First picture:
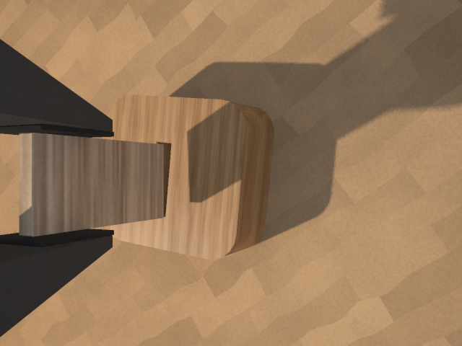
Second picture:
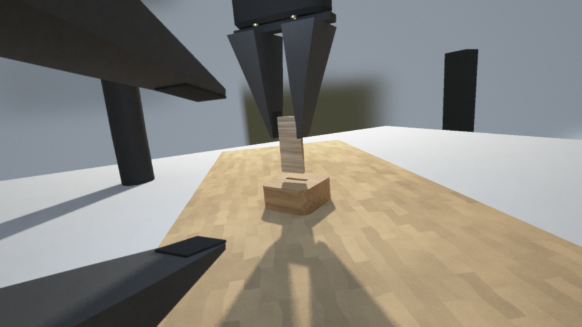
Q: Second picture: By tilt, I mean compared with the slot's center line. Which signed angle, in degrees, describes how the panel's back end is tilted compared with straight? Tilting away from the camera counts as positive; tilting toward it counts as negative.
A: -1.8°

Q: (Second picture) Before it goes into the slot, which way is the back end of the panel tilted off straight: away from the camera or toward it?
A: The back end is tilted 1.8° toward the camera.

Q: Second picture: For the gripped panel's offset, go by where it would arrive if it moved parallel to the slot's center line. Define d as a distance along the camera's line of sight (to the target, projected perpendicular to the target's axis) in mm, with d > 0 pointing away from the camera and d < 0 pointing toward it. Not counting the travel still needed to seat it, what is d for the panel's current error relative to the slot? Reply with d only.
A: -3.6

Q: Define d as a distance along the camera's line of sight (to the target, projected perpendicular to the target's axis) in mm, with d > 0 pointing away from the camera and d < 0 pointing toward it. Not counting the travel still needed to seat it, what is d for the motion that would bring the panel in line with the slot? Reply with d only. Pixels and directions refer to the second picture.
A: 3.6

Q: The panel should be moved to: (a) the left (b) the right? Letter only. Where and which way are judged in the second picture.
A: b

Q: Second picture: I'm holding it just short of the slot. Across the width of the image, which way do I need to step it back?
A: To the right.

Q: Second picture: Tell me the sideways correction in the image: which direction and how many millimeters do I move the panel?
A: Right, 2.3 mm
